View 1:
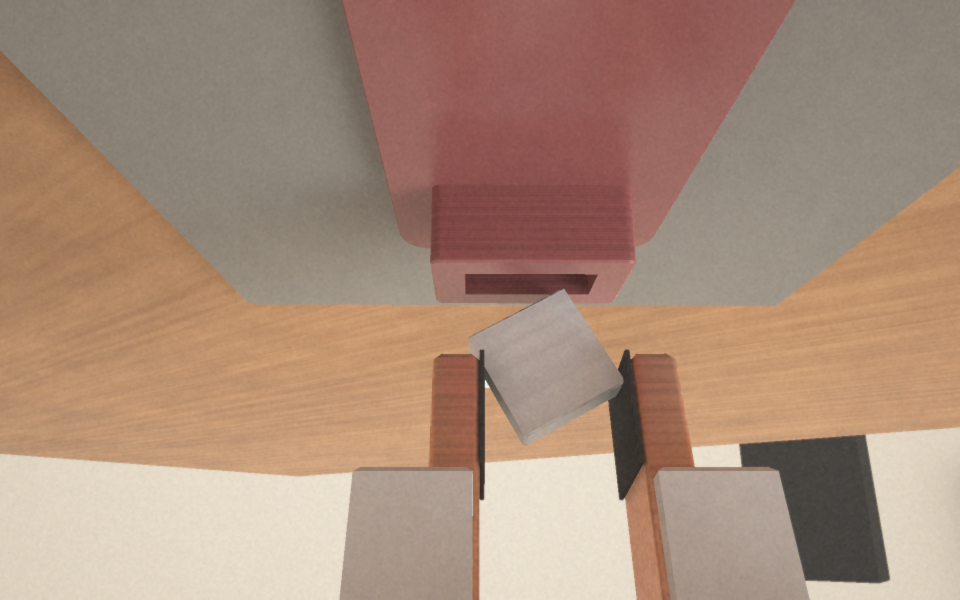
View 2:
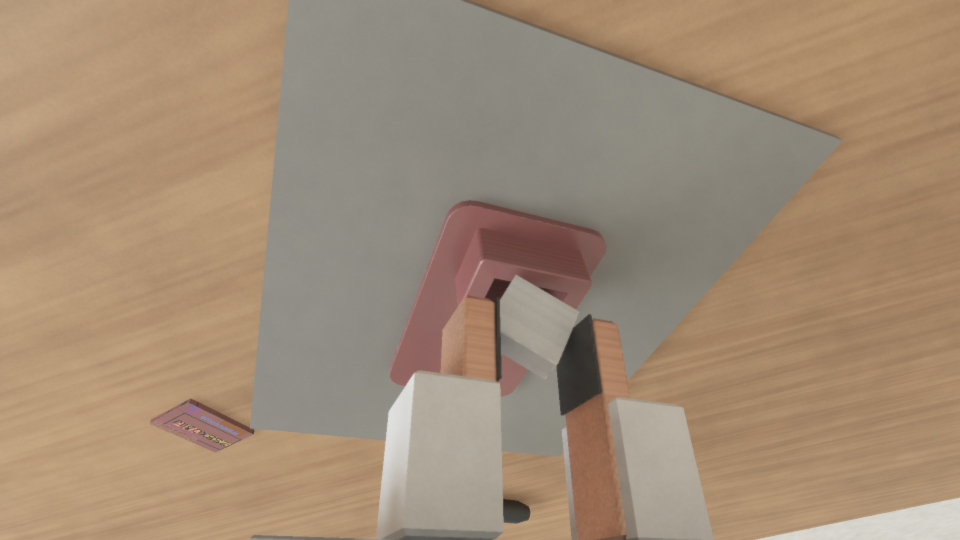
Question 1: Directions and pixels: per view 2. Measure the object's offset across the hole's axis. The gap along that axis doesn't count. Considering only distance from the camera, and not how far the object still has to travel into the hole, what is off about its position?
It is too close to the camera
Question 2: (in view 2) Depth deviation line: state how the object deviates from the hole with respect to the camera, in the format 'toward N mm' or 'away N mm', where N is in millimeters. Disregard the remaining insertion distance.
toward 3.1 mm
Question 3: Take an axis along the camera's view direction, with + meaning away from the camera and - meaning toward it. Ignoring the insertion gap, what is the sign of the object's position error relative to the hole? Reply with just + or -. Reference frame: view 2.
-
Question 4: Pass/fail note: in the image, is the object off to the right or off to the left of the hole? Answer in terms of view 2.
Off to the right
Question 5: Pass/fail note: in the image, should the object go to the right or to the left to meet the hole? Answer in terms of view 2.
To the left
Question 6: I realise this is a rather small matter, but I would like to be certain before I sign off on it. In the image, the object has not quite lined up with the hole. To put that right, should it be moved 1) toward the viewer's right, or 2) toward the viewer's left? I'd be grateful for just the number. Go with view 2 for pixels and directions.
2
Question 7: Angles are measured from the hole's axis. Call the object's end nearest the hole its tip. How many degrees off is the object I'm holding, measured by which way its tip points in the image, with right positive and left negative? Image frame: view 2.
27.4°
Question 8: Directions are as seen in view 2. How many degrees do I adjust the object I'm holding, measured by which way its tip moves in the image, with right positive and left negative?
-27.4°
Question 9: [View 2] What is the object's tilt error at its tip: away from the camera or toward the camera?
The tip is off by 11.1° away from the camera.
